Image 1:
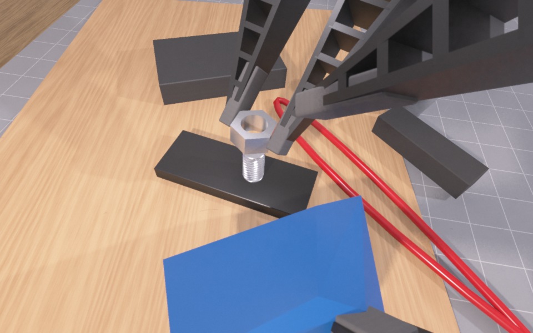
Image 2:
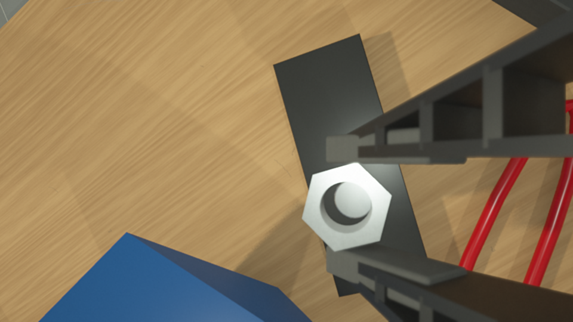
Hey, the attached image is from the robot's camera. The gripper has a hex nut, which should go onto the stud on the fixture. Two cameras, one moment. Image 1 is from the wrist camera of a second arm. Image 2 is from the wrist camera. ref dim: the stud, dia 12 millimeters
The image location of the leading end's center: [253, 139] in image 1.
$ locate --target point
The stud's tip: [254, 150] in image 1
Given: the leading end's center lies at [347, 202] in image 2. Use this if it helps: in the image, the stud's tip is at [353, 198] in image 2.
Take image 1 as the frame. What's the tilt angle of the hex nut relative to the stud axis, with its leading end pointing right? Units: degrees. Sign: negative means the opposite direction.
-2
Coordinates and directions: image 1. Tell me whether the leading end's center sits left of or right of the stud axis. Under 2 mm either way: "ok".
ok
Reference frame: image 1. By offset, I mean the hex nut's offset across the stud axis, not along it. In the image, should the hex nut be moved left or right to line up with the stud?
Right
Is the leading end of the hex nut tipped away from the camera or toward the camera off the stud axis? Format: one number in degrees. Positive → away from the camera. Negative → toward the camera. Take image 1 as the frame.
-2
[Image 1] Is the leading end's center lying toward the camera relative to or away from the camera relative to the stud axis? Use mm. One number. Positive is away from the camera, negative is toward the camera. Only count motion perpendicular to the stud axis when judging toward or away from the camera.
-1.1
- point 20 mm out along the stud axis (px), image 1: [255, 121]
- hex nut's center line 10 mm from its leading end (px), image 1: [254, 124]
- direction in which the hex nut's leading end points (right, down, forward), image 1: [-0.08, 0.65, 0.76]
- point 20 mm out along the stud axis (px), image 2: [348, 207]
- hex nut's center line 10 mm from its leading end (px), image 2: [345, 207]
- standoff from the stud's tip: 9.0 mm
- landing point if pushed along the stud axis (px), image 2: [349, 198]
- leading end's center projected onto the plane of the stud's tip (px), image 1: [252, 151]
